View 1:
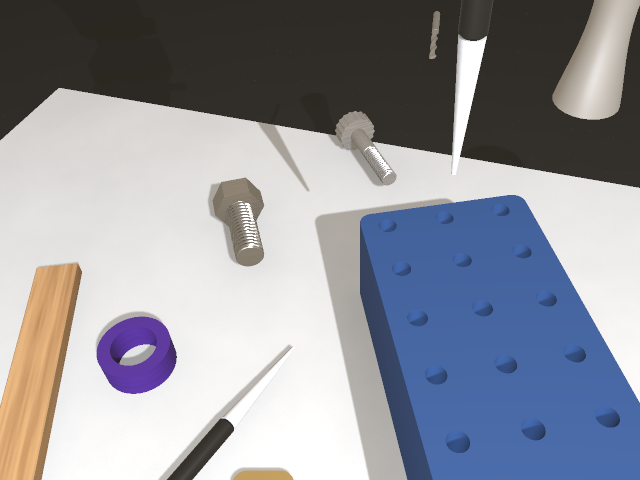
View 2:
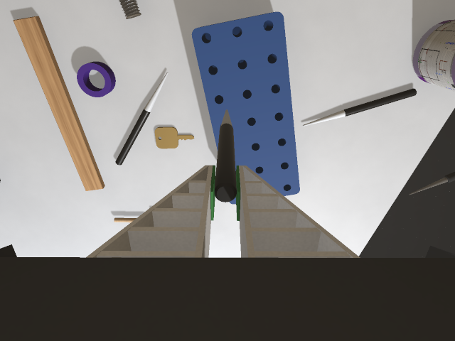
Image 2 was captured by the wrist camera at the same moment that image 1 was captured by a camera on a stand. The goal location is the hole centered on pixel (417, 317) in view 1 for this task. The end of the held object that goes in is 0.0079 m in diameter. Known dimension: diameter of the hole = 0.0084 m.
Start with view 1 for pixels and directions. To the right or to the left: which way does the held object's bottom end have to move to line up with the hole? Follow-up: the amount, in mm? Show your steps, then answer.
Leading end at [453, 173], hole at [417, 317]
Gap along the axis ≈ 69.0 mm
Pushed straight in, it lands at [434, 302]
Its miss has a component of 14.5 px to the right
Scale that way ≈ 2.46 px/mm
Offset = 14.5 / 2.46 = 5.9 mm
Answer: Left, 5.9 mm
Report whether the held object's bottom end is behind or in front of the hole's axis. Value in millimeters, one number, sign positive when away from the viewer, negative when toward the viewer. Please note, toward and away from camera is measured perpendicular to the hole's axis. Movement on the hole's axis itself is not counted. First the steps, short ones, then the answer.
View 1: leading end at [453, 173], hole at [417, 317]
View 2: leading end at [226, 110], hole at [219, 99]
Let g be the gap along the axis, d the offset away from view 1's camera, and s the offset to the right in view 1
s ≈ 5.9 mm
In view 1 it looks 49.2 mm out along the axis: 0.61 g + 0.79 d - 0.02 s = 49.2
In view 2 it looks 7.2 mm out along the axis: 0.23 g - 0.97 d + 0.07 s = 7.2
Solving: g = 68.8 mm, d = 9.3 mm
Answer: 9.3
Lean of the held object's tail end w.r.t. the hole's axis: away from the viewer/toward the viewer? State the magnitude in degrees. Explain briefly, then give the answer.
Leading end at [453, 173]
50 mm back along its center line: [473, 30]
If it were straight, that would be at [474, 32]
The difference has a component of 2.7 px away from the viewer
At about 1.77 px/mm, that's 2.7 / 1.77 = 1.5 mm
Its tail end leans asin(1.5 / 50) = 2° that way, so its leading end points toward the viewer
Answer: Away, 2 degrees
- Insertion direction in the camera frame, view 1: [0.04, 0.68, 0.74]
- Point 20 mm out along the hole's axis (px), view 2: [218, 104]
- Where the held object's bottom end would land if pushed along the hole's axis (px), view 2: [226, 91]
